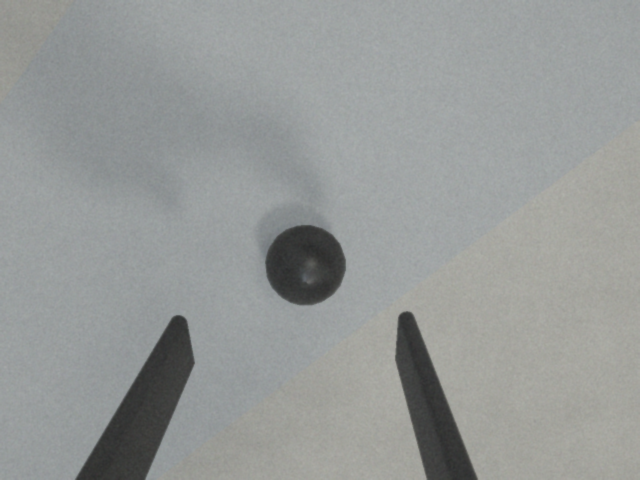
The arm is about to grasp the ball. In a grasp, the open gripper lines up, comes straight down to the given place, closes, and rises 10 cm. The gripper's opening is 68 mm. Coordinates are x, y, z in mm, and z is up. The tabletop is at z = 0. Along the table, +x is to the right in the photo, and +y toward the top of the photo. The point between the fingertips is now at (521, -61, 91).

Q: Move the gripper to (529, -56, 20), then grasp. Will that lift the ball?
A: Yes.

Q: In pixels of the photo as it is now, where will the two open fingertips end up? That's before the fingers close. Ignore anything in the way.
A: (251, 242) and (388, 239)

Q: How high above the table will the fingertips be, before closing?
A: 20 mm

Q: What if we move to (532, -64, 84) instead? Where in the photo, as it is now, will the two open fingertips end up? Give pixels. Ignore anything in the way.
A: (230, 333) and (423, 330)
